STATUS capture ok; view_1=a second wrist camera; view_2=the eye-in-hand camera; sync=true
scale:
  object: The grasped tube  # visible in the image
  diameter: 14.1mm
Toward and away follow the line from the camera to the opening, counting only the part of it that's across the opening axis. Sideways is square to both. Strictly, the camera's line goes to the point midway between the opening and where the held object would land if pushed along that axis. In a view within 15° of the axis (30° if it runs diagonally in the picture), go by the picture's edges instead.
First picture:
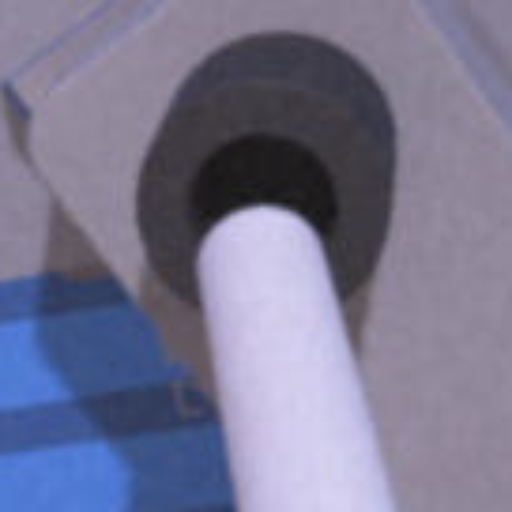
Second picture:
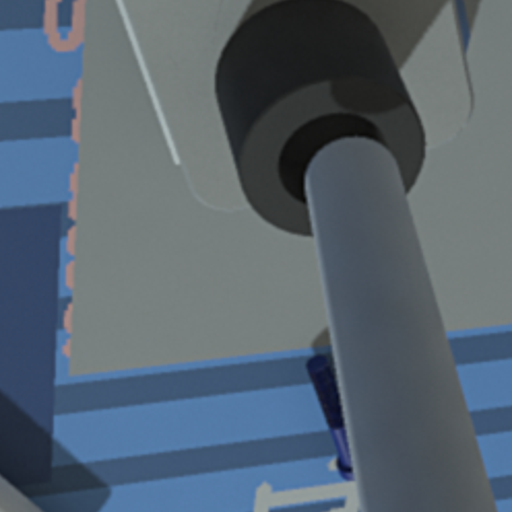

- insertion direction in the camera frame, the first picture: [0.18, -0.43, 0.88]
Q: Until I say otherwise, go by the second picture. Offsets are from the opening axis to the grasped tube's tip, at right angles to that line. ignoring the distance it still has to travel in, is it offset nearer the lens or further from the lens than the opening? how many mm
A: nearer the lens, 3.1 mm
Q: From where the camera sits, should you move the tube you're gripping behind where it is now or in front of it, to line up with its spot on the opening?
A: Behind
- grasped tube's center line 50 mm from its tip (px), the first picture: (310, 487)
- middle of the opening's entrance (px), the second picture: (333, 161)
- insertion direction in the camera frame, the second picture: [-0.13, -0.66, 0.74]
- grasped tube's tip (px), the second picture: (352, 180)
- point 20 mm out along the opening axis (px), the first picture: (247, 260)
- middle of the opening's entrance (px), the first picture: (262, 208)
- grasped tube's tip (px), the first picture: (260, 266)
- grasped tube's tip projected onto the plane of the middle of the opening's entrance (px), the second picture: (337, 141)
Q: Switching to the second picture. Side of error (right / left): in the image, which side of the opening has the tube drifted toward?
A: Right
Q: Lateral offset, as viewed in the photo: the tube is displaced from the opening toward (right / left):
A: Right
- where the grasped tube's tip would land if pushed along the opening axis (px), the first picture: (268, 237)
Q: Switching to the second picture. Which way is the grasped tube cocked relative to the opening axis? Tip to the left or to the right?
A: right
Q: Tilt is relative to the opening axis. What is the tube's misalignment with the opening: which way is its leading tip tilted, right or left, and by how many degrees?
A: Right, 3 degrees
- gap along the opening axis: 11.0 mm
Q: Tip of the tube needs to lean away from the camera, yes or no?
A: No
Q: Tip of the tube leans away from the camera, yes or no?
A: Yes
